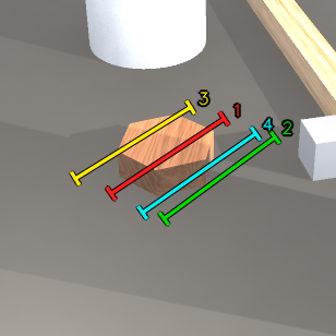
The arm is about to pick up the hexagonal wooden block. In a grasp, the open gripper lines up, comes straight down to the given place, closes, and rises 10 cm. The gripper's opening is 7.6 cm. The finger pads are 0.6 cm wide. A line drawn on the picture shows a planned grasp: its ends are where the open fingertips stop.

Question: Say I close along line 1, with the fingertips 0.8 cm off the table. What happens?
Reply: It's held firmly, and lifts cleanly.
